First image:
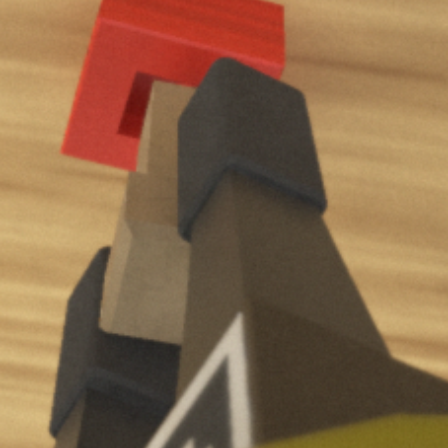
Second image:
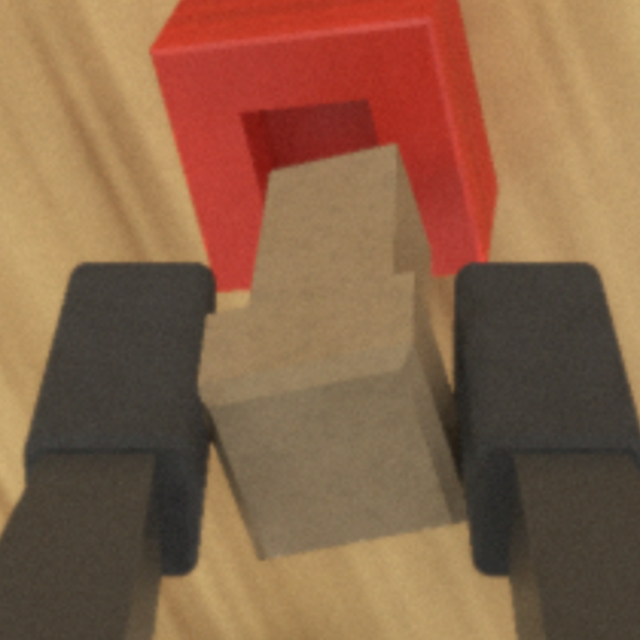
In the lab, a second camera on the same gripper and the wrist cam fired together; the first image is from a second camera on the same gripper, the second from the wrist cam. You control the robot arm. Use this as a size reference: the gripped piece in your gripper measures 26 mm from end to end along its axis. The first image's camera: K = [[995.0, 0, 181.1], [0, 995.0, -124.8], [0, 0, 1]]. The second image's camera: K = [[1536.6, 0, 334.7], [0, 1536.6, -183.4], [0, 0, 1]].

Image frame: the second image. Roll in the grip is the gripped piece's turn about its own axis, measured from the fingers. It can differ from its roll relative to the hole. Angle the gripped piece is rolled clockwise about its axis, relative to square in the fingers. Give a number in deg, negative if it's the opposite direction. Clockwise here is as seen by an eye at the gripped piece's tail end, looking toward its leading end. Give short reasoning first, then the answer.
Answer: Across its leading end, its midline runs from (289, 225) to (414, 198)
Square in the fingers, that would run from (286, 209) to (416, 214)
So it's rolled about 16° counterclockwise
=> -16
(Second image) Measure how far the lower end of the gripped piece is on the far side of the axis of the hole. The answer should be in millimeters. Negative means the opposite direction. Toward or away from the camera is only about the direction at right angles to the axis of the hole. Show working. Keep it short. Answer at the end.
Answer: The second image: leading end at (351, 212), hole at (317, 164)
The first image: leading end at (187, 122), hole at (167, 113)
Let g be the gap along the axis, d the offset away from the second image's camera, and s the offset to the right in the second image
s ≈ 3.6 mm
In the second image it looks 2.5 mm out along the axis: 0.56 g + 0.83 d - 0.02 s = 2.5
In the first image it looks 2.4 mm across the axis (right is positive): 0.8 d + 0.6 s = 2.4
Solving: g = 4.1 mm, d = 0.3 mm
=> 0.3
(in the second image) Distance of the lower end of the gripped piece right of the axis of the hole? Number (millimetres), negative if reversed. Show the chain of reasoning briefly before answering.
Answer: Leading end at (351, 212), hole at (317, 164)
Gap along the axis ≈ 4.1 mm
Pushed straight in, it lands at (360, 182)
Its miss has a component of 45.9 px right
Scale that way ≈ 12.74 px/mm
Offset = 45.9 / 12.74 = 3.6 mm
=> 3.6
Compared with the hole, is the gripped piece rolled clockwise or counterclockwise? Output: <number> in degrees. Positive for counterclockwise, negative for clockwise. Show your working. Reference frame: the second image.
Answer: Across its leading end, its midline runs from (289, 225) to (414, 198)
Matched to the hole, that would run from (288, 222) to (415, 201)
So it's rolled about 4° counterclockwise
=> 4
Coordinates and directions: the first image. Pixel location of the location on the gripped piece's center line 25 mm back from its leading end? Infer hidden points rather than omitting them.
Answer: (183, 285)
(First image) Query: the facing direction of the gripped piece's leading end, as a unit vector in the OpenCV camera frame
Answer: [0.02, -0.38, 0.92]
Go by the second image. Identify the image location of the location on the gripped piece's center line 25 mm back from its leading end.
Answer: (333, 450)
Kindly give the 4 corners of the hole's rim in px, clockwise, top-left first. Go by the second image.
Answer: (239, 112), (368, 98), (396, 215), (269, 227)
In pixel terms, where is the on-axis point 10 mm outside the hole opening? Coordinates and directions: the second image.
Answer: (292, 239)
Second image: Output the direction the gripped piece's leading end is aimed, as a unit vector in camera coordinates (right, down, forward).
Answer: [0.05, -0.34, 0.94]
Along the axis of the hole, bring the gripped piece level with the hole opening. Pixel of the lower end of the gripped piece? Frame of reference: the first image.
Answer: (189, 99)
